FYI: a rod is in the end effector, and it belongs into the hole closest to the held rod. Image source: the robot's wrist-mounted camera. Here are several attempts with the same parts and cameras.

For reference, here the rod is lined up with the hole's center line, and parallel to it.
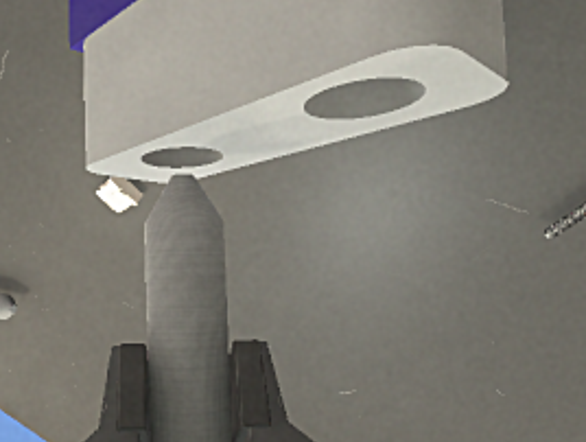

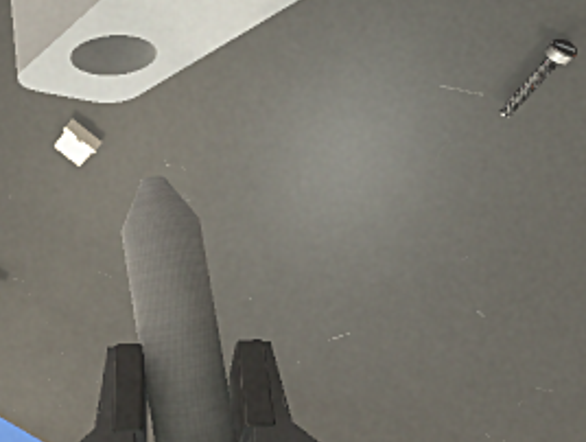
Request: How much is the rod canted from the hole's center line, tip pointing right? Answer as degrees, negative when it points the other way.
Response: -3.2
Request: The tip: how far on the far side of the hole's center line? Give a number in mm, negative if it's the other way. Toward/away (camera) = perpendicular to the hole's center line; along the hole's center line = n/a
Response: 8
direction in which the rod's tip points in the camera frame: [-0.16, -0.98, 0.07]

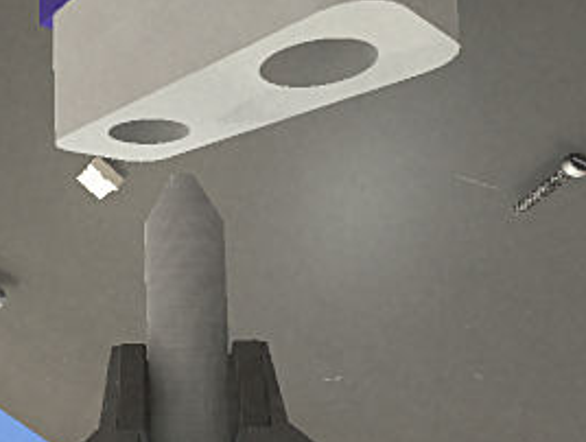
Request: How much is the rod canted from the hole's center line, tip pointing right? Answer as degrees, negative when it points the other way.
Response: 0.0
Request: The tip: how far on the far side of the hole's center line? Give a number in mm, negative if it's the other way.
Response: 0
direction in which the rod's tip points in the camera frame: [-0.03, -1.00, 0.06]

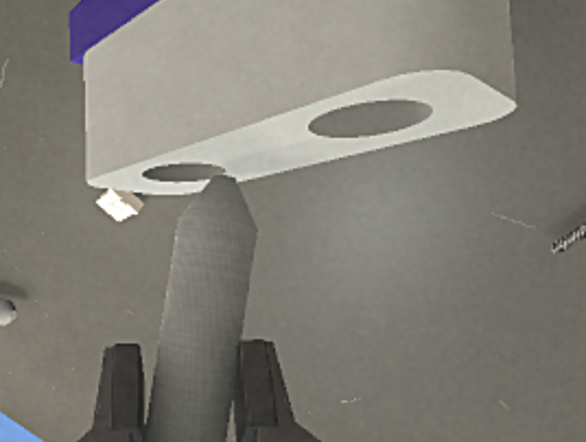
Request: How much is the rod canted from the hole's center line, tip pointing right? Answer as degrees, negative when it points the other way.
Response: 10.8
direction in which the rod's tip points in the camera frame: [0.16, -0.99, 0.06]

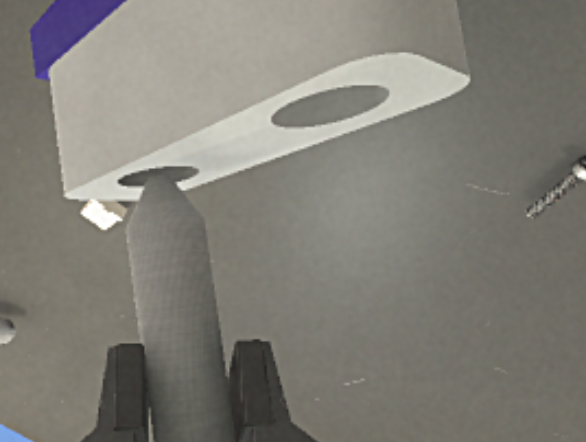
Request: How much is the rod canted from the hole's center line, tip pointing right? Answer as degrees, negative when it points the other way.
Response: 0.0
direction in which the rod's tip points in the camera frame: [-0.14, -0.99, 0.07]

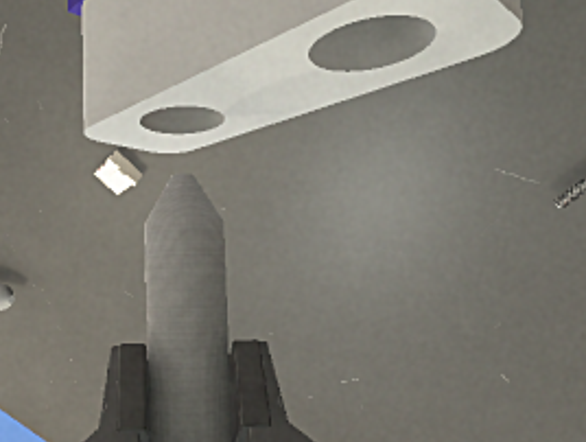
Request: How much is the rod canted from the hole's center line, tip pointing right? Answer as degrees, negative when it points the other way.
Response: -0.4
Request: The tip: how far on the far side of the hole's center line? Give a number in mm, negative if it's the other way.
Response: 4
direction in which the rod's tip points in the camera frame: [-0.03, -1.00, 0.06]

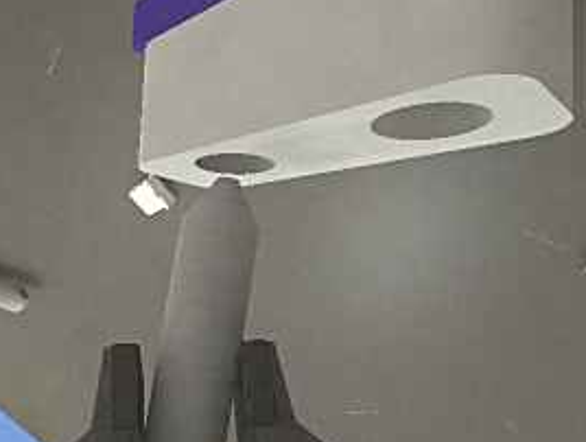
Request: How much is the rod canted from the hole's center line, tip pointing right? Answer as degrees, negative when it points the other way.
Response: 6.5
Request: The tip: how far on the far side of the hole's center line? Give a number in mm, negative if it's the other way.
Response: -2
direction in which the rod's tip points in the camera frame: [0.17, -0.98, 0.11]

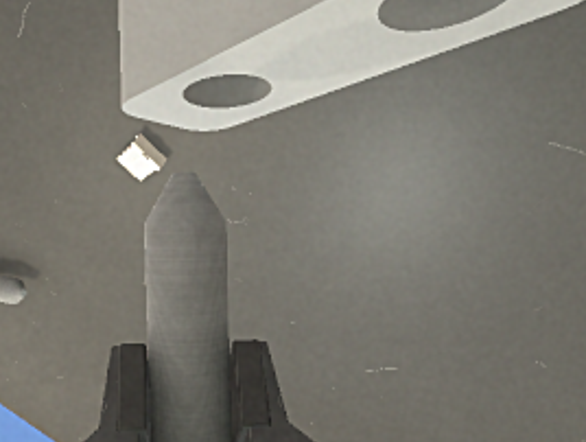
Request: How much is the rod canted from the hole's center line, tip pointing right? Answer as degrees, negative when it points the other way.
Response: 0.8
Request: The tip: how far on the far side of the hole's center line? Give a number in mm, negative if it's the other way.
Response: 3
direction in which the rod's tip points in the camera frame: [-0.03, -1.00, -0.06]
